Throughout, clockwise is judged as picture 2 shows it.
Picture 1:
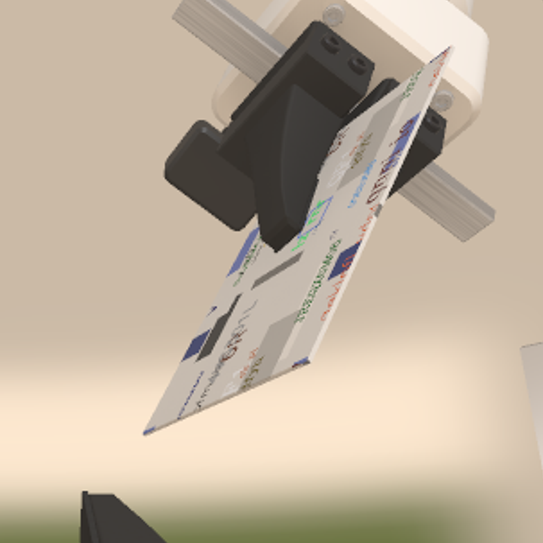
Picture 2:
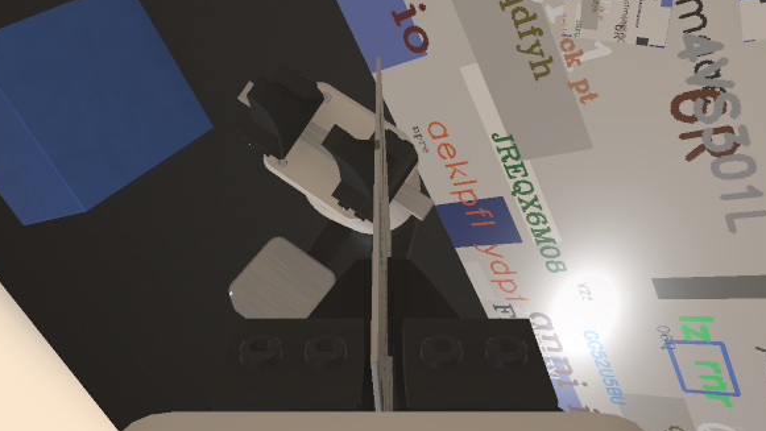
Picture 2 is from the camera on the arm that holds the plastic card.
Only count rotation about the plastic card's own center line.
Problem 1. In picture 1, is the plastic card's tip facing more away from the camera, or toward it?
Toward
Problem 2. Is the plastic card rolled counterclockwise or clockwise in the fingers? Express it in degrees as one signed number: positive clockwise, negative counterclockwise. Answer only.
-3
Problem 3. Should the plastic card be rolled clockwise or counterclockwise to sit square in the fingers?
Clockwise
